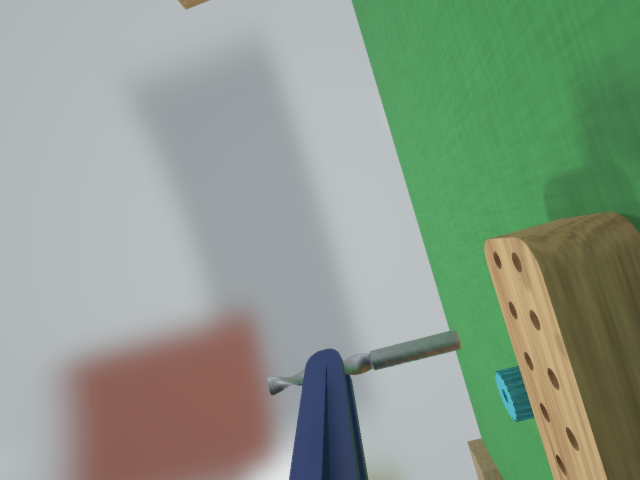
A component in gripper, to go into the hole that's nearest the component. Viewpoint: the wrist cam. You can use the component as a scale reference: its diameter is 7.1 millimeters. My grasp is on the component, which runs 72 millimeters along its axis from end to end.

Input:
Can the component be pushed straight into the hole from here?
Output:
Yes. It's lined up and straight, so push it straight in.
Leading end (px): (458, 339)
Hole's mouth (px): (534, 320)
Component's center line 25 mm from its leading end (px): (390, 356)
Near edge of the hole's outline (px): (538, 319)
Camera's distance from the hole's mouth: 15.6 cm
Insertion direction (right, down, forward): [0.95, -0.28, -0.12]
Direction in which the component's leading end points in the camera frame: [0.95, -0.28, -0.13]
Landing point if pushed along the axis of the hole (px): (534, 320)
